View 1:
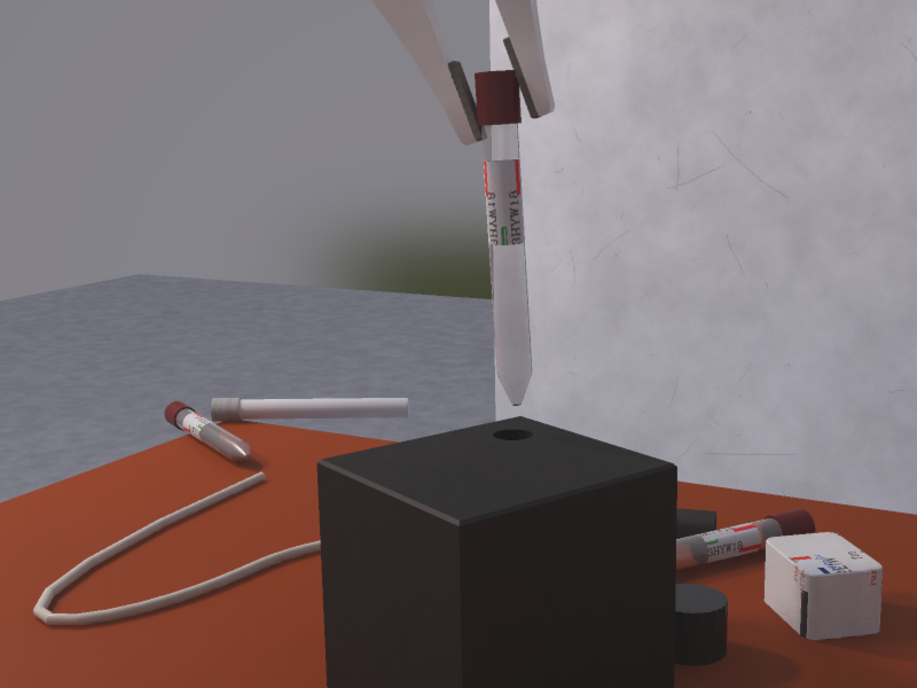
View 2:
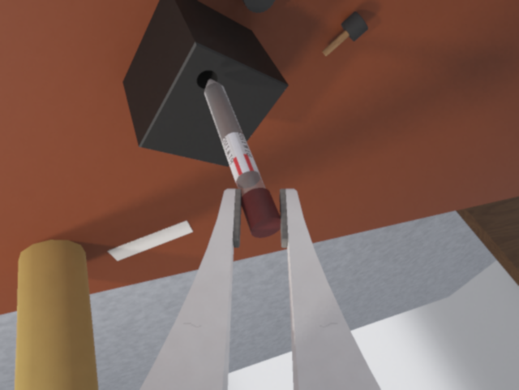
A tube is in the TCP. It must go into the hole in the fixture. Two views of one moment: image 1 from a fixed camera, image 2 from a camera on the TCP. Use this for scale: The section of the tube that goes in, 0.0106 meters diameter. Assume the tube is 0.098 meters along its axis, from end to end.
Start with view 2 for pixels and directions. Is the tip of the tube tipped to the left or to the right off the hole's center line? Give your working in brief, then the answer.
Tip at [210, 81]
50 mm back along its center line: [234, 143]
If it were straight, that would be at [240, 144]
The difference has a component of 5.2 px to the left
At about 2.18 px/mm, that's 5.2 / 2.18 = 2.4 mm
Its back end leans asin(2.4 / 50) = 3° that way, so its tip points to the right
Answer: Right
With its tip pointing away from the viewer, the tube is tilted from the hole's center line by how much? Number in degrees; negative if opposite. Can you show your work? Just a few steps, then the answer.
If it were straight, the tube would be seen about 37° from end-on
It's seen about 35° from end-on
Its back end leans 37 - 35 = 2° toward the viewer, so its tip points away from the viewer
Answer: 2
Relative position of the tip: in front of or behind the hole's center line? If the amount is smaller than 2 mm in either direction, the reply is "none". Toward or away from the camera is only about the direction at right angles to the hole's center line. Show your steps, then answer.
View 2: tip at [210, 81], hole at [207, 79]
View 1: tip at [516, 404], hole at [512, 434]
Let g be the gap along the axis, d the offset away from view 2's camera, and s the offset to the right in view 2
s ≈ 1.3 mm
In view 2 it looks 1.5 mm out along the axis: 0.6 g + 0.8 d = 1.5
In view 1 it looks 8.9 mm out along the axis: 0.96 g - 0.27 d = 8.9
Solving: g = 8.1 mm, d = -4.2 mm
Answer: In front
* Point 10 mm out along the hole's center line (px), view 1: [512, 402]
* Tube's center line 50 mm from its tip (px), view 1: [506, 238]
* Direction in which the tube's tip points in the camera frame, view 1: [0.07, 0.99, 0.16]
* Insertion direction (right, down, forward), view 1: [0.02, 0.98, 0.20]
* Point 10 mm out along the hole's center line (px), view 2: [212, 90]
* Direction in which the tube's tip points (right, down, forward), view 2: [-0.30, -0.75, 0.59]
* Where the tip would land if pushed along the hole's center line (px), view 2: [206, 72]
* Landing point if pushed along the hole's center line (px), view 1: [516, 430]
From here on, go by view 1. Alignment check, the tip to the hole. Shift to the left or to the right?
Left
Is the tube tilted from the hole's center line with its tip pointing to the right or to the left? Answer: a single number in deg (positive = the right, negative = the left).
3
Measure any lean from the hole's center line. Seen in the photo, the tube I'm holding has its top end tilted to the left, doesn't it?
Yes
